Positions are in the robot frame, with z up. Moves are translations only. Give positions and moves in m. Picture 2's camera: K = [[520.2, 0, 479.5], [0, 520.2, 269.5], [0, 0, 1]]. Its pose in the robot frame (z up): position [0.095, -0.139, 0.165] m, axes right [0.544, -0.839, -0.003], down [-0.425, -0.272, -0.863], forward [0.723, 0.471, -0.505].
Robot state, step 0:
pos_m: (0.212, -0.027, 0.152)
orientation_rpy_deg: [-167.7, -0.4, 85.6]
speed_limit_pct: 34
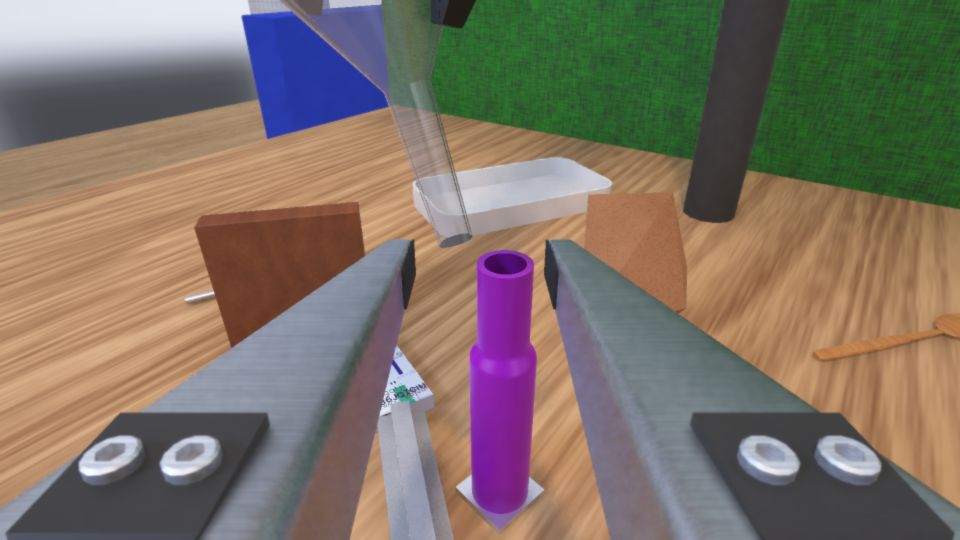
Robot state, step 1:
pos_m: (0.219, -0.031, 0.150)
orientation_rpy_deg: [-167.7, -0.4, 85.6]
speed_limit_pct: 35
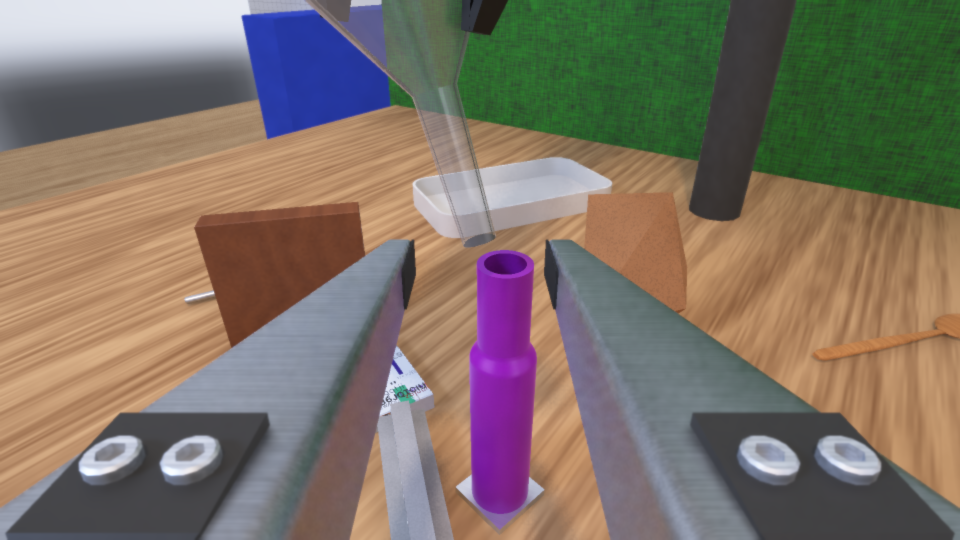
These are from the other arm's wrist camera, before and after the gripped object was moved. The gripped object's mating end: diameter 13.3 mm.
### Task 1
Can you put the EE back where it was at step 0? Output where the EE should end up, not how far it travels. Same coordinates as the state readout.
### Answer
(0.212, -0.027, 0.152)
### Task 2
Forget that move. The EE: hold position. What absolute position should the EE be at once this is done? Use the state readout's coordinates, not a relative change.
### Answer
(0.219, -0.031, 0.150)
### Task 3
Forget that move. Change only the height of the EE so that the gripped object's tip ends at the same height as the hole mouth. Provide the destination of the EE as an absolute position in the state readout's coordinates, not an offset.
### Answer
(0.219, -0.031, 0.136)
